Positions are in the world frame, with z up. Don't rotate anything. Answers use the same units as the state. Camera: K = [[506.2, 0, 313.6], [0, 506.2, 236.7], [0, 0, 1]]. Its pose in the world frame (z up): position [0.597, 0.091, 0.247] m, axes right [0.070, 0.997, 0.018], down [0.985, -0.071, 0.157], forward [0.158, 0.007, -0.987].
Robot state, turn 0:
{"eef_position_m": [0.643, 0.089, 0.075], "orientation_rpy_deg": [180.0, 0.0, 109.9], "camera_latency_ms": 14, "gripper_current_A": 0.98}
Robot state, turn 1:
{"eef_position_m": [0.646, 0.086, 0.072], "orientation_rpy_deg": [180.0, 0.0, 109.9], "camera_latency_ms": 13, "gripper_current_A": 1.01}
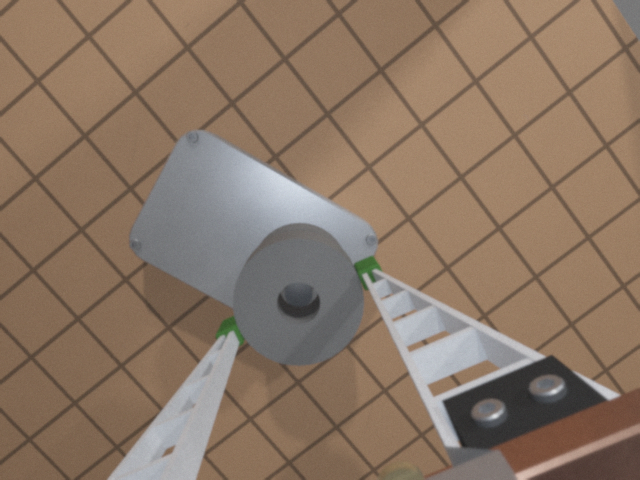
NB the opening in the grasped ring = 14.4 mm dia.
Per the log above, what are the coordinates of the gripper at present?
[0.646, 0.086, 0.072]

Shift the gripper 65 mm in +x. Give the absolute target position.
[0.711, 0.086, 0.072]

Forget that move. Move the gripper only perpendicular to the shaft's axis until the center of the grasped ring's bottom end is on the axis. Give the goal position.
[0.649, 0.086, 0.072]
